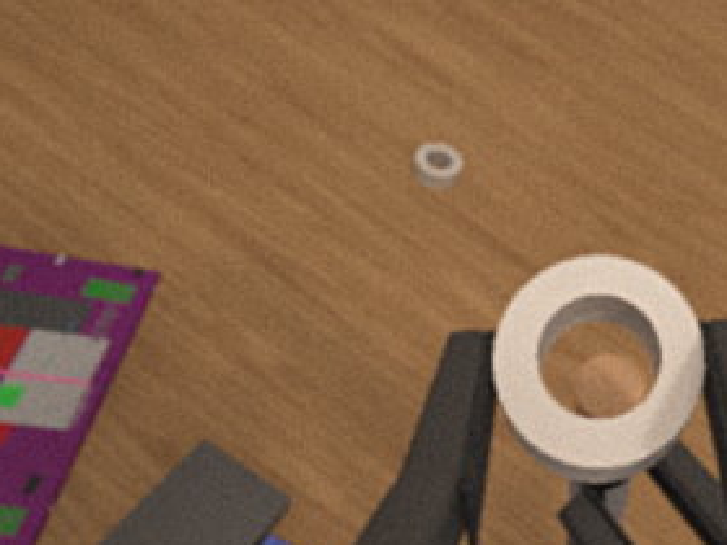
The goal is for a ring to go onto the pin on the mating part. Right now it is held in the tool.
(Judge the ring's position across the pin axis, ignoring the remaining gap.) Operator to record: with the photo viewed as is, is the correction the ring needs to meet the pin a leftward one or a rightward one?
Rightward
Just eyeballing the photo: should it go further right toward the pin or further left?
It should go further right.
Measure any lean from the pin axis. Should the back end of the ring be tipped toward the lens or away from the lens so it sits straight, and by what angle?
Away from the lens, 8°
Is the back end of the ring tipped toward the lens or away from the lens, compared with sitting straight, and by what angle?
Toward the lens, 8°
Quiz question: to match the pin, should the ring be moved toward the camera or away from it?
Away from it
